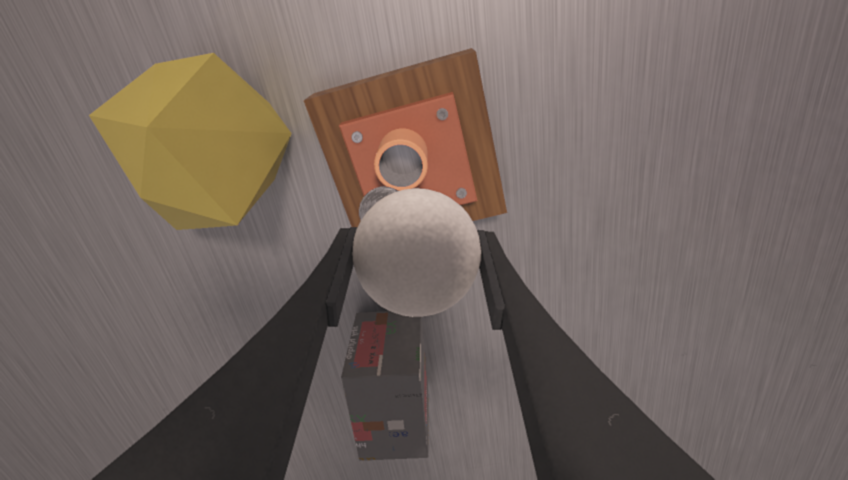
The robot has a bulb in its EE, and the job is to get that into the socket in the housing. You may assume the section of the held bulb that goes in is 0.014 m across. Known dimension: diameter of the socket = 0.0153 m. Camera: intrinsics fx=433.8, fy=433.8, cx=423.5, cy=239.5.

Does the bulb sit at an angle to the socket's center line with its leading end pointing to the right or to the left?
Left

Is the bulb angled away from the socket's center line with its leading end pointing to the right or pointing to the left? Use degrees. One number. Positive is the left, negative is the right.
17.4

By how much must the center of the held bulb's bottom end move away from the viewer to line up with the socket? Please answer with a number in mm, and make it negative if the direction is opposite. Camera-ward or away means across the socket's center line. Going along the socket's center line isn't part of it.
-1.7

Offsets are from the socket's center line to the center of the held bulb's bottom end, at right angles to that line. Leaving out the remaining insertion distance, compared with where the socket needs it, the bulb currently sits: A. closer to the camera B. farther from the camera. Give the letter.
B

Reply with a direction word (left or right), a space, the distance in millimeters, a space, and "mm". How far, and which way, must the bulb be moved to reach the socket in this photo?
right 2.8 mm

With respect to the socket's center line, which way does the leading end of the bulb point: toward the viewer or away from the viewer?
Away

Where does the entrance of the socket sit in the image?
(400, 166)

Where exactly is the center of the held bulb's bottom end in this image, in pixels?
(383, 209)

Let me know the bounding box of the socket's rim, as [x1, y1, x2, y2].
[378, 144, 422, 187]

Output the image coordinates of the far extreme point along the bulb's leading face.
(379, 232)

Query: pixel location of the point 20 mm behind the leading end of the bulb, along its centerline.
(403, 235)

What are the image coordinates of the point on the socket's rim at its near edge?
(405, 145)

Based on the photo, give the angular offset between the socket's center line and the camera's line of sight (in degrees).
18.3

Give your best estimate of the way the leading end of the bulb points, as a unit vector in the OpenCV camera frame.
[-0.32, -0.36, 0.88]

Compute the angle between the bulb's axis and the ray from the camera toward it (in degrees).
22.3

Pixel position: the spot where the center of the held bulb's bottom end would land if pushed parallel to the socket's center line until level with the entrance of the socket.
(392, 169)

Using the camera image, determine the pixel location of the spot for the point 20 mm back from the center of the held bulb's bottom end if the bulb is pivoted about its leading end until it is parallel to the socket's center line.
(375, 243)

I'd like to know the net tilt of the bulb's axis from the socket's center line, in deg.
19.7

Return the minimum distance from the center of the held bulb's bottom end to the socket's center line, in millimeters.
3.3
